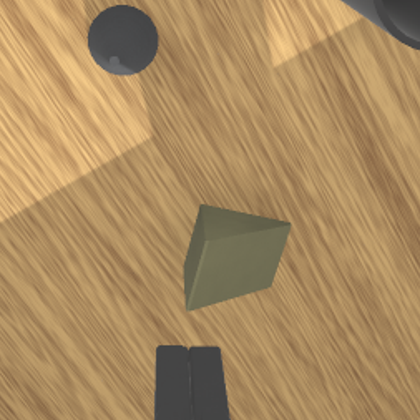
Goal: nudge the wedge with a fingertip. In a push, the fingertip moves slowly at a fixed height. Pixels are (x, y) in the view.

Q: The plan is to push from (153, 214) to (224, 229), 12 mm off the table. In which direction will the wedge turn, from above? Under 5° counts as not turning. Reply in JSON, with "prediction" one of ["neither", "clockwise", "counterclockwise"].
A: {"prediction": "clockwise"}
